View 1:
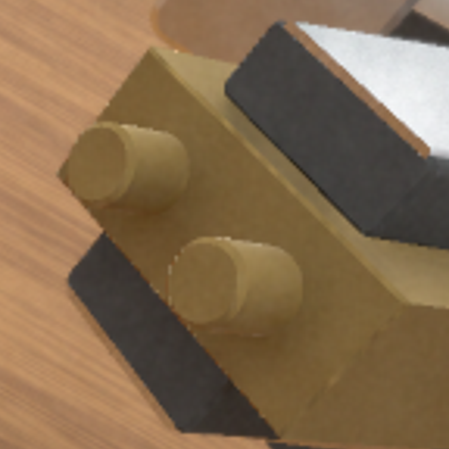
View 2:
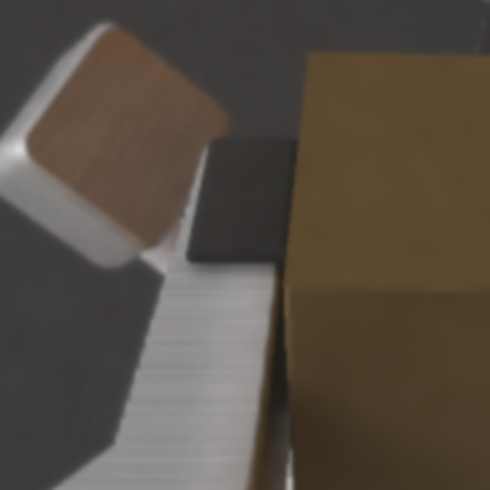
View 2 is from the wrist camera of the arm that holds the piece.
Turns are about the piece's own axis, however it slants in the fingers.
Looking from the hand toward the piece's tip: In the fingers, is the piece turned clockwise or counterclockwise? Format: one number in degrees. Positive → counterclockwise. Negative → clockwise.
-1

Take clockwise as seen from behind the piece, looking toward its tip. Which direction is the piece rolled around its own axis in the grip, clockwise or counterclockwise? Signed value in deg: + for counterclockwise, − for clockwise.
-1

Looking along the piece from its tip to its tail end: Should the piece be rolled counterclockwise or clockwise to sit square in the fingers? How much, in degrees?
Clockwise, 1 deg
